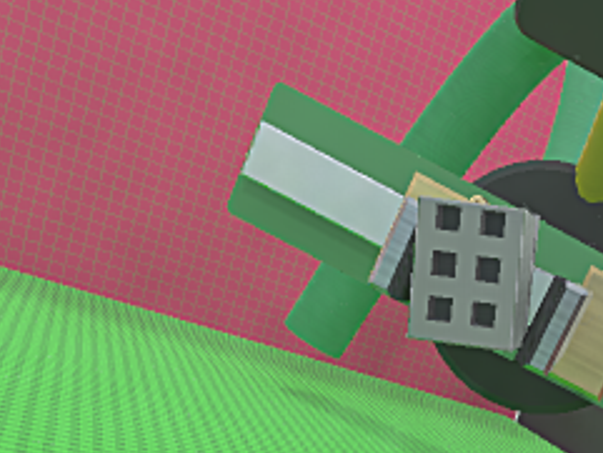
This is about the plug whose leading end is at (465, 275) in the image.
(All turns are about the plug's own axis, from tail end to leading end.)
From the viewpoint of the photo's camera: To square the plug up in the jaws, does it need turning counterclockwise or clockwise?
Clockwise
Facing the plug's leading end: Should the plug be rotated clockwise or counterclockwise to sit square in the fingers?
Clockwise
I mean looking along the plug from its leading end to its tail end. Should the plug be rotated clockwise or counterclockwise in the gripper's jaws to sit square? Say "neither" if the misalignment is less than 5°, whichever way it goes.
Clockwise
